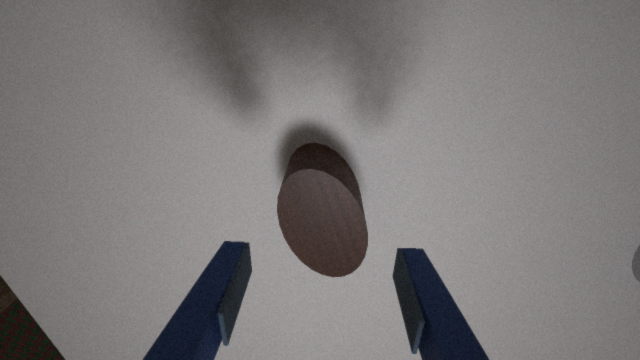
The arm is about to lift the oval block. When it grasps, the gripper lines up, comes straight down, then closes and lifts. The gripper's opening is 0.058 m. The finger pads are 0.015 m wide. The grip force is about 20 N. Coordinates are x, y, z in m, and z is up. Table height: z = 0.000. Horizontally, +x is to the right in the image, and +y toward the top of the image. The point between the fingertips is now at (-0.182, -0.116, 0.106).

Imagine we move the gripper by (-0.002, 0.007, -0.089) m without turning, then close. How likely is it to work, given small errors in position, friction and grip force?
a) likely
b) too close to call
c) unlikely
b

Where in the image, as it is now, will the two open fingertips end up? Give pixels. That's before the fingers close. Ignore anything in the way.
(278, 157) and (366, 160)

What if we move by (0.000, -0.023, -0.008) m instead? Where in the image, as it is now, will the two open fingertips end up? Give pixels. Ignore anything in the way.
(260, 282) and (385, 287)

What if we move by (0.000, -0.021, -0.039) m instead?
(271, 239) and (377, 243)

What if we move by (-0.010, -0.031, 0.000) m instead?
(236, 310) and (364, 315)

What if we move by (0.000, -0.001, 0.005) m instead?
(248, 268) and (396, 274)
